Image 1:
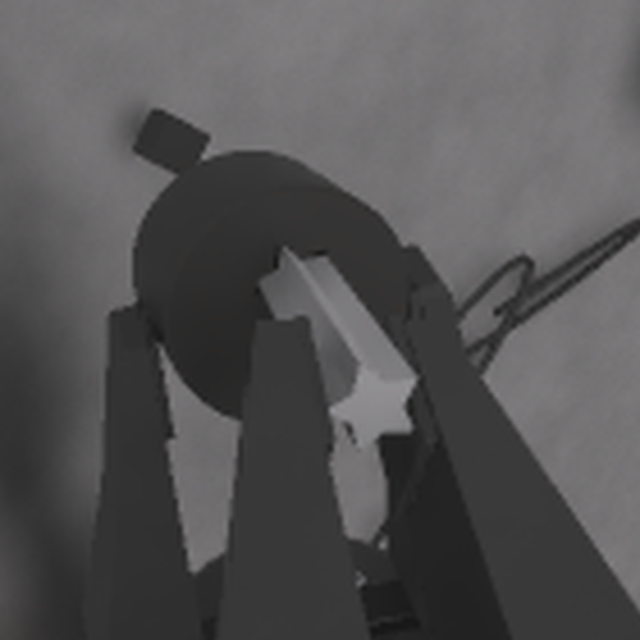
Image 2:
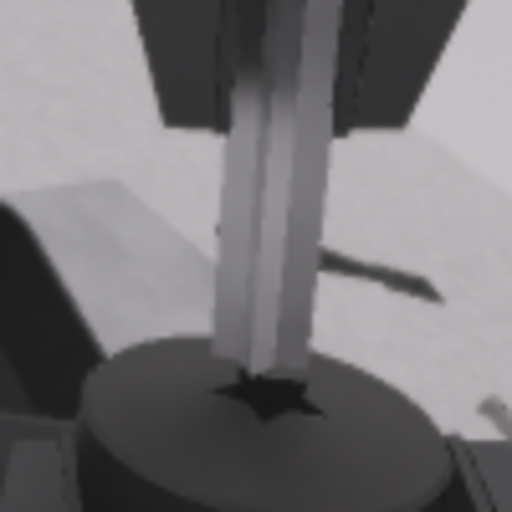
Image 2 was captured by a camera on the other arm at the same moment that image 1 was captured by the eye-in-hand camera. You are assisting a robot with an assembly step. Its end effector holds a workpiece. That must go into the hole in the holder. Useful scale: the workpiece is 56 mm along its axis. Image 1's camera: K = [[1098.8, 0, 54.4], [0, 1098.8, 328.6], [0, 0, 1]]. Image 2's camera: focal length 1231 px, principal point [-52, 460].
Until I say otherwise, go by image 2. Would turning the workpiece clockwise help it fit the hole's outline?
No.
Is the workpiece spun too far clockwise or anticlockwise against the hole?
clockwise
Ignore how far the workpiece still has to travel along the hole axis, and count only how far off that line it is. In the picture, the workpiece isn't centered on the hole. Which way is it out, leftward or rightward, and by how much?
Leftward, 2.2 mm
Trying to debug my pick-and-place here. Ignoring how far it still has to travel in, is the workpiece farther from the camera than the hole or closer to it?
Farther
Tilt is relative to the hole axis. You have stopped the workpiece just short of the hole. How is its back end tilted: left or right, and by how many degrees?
Left, 8°
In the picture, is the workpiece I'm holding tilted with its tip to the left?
No
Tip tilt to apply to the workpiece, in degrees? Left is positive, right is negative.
+8°
